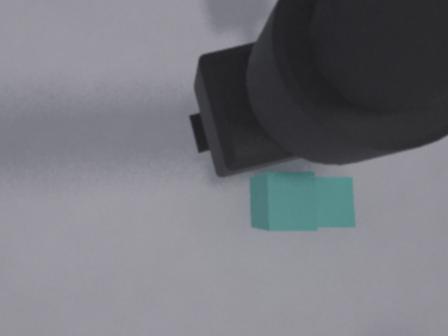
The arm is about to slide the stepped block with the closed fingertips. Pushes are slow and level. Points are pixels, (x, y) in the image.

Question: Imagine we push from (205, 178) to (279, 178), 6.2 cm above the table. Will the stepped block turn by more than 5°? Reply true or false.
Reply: true
